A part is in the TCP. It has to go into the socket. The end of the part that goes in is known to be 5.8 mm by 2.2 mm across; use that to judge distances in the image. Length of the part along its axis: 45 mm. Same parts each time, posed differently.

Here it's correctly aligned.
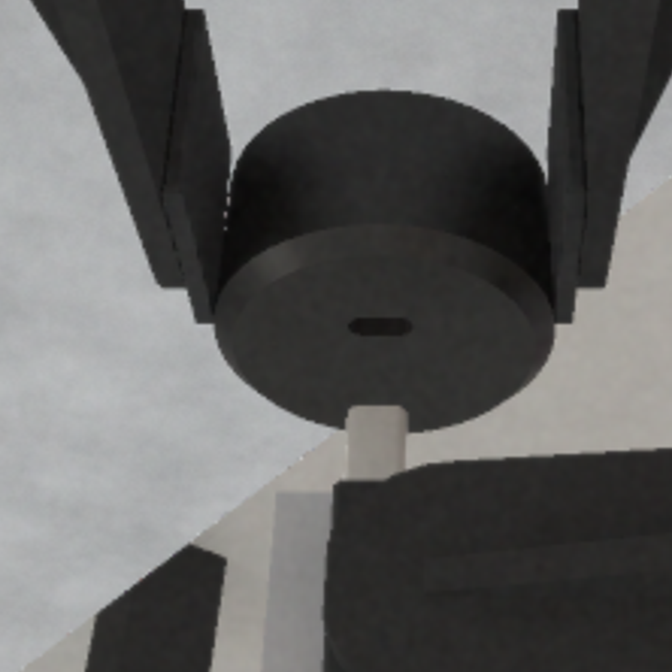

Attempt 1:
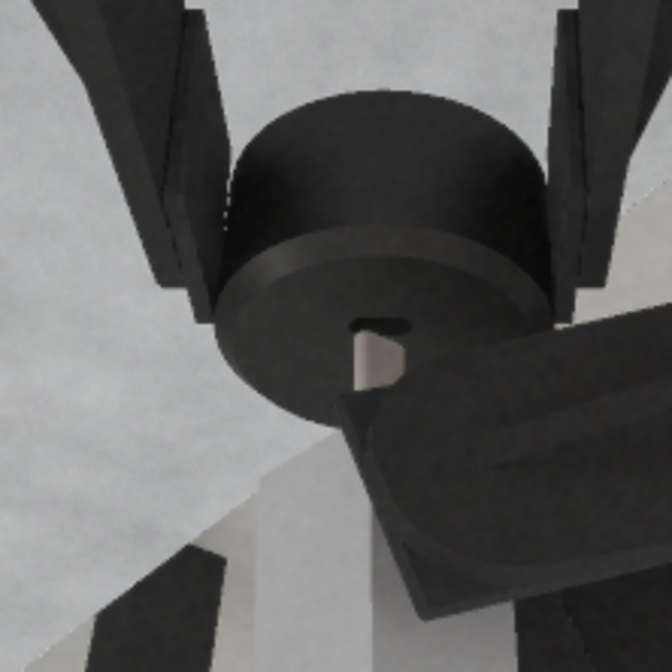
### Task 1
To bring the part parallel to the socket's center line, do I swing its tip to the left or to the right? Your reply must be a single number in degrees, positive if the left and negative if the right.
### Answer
-3
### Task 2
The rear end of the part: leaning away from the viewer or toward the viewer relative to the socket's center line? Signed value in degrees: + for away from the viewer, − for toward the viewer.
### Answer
5
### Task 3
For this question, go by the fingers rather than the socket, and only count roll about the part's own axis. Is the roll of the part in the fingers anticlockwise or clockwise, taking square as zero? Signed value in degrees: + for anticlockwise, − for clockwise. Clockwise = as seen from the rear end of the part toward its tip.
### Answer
-29

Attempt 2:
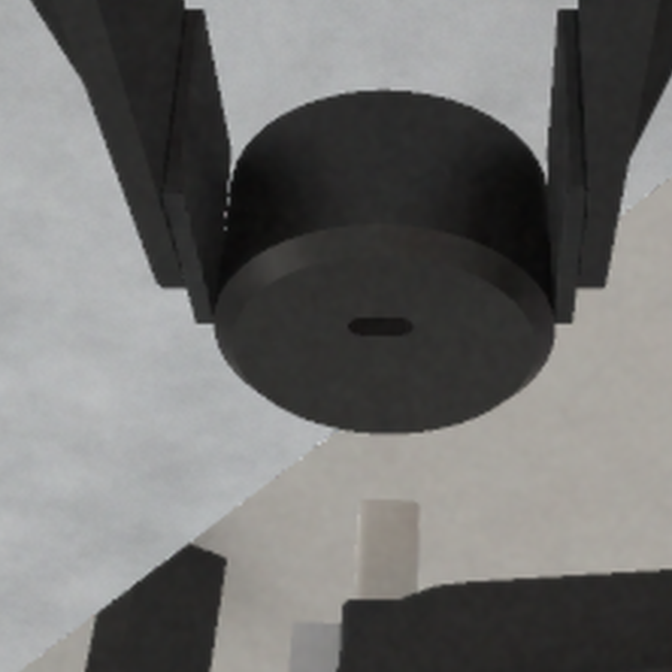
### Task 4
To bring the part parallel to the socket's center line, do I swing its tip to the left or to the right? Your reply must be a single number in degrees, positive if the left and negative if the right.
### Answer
0
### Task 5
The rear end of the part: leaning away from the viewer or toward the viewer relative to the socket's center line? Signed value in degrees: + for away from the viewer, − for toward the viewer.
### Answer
10

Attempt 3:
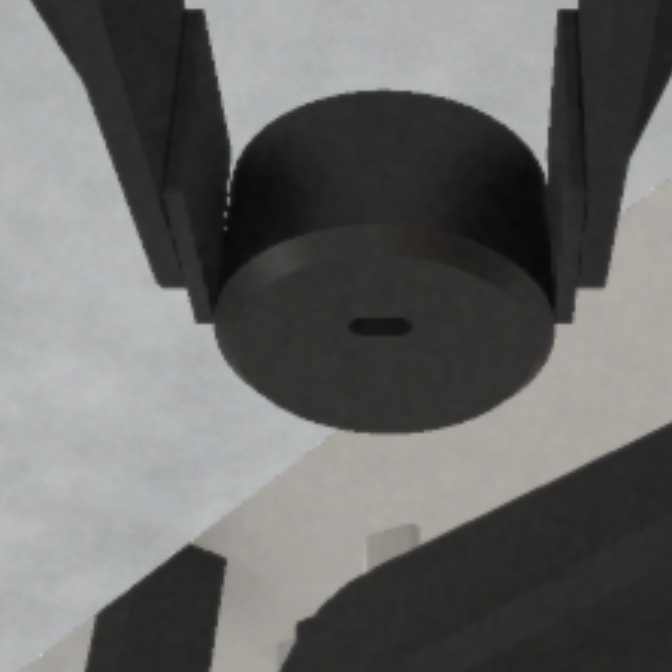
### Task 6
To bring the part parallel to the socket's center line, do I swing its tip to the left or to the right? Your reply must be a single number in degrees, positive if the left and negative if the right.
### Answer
-5
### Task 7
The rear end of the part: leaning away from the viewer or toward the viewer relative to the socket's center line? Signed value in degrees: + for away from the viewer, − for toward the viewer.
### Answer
-7

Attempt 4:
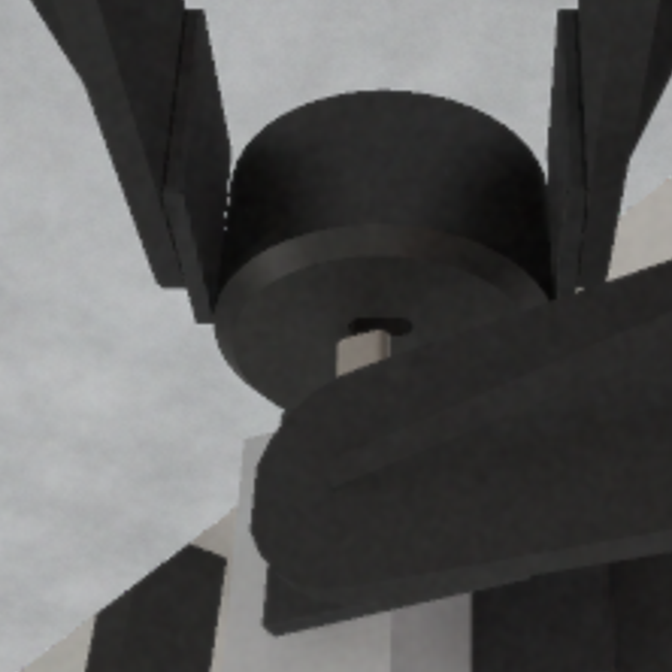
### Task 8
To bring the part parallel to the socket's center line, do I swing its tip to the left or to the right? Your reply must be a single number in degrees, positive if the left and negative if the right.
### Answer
0
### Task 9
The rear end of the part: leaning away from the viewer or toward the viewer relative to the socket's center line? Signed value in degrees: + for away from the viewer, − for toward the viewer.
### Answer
3
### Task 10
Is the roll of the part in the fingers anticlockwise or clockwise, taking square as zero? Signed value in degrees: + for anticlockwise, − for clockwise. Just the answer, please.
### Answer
0

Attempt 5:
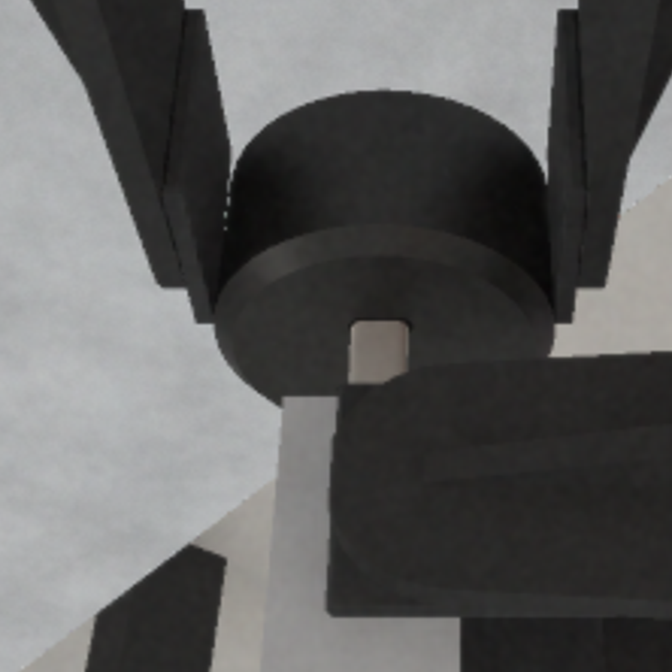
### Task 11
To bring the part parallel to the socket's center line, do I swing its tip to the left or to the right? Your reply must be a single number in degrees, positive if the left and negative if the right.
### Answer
0
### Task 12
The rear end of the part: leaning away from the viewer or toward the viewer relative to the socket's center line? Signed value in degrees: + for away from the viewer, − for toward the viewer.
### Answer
0
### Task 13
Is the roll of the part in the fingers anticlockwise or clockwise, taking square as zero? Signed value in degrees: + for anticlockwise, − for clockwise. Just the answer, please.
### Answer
0

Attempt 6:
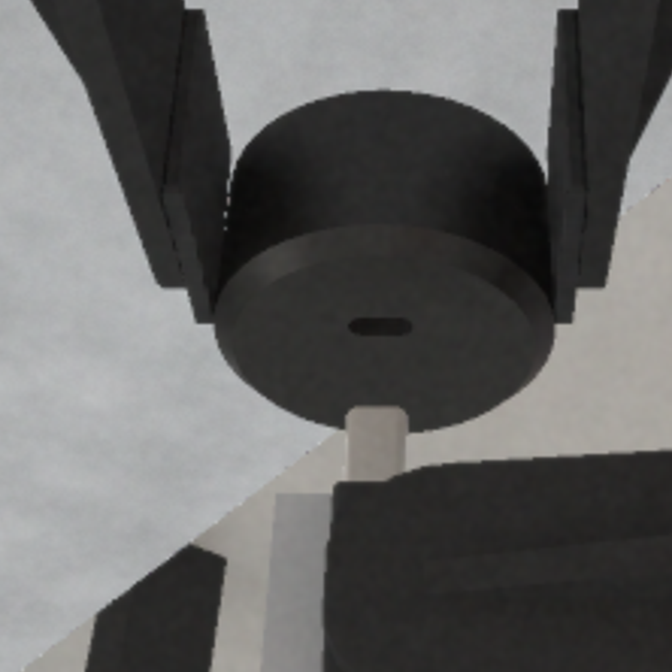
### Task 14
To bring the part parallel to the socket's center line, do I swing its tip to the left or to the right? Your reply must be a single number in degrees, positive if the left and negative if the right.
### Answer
0
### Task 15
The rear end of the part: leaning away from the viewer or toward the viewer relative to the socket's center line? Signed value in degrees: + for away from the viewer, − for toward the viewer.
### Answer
0
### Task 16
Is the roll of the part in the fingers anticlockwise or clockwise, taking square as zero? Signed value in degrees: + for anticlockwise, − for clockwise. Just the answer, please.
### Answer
0

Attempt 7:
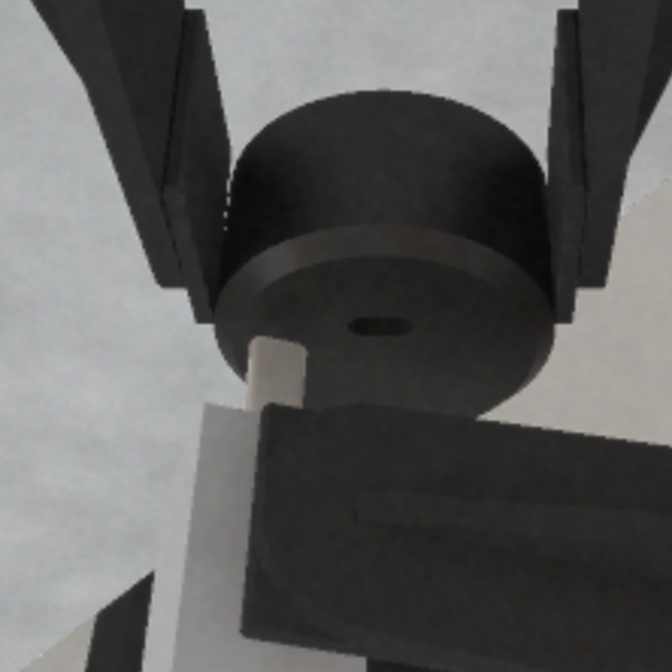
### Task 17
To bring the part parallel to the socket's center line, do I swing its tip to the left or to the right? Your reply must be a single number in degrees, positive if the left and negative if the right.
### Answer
0
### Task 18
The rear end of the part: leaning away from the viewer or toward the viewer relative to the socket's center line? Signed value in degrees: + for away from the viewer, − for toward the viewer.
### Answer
0
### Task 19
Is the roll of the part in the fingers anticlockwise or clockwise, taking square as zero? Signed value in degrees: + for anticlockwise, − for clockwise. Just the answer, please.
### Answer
0
